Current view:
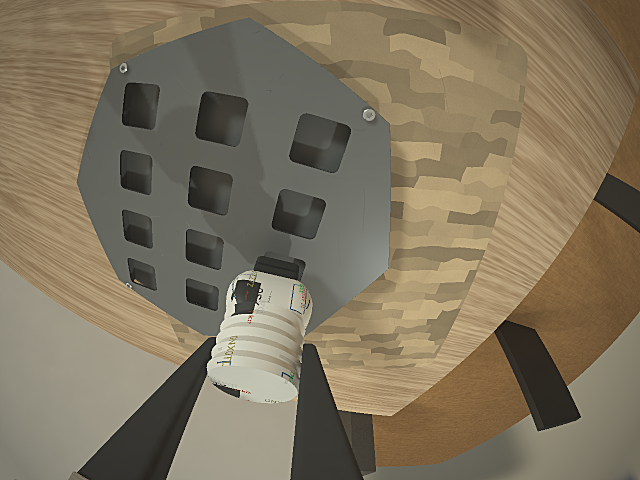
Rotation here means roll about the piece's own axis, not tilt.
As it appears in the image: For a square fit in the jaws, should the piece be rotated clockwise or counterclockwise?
Counterclockwise

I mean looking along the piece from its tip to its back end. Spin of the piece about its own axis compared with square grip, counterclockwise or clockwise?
Counterclockwise

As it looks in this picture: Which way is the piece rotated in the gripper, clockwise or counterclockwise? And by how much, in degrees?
14 degrees clockwise

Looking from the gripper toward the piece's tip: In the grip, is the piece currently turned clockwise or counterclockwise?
Clockwise
